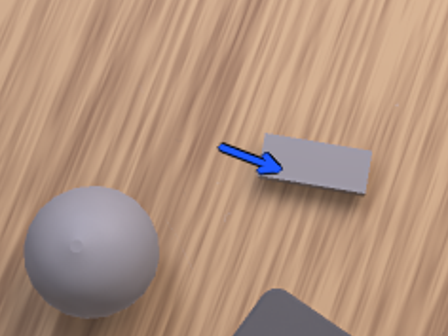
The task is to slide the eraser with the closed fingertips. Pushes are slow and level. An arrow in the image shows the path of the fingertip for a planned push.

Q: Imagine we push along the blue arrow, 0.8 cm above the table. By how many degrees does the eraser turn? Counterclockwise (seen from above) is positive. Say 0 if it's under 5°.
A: 9
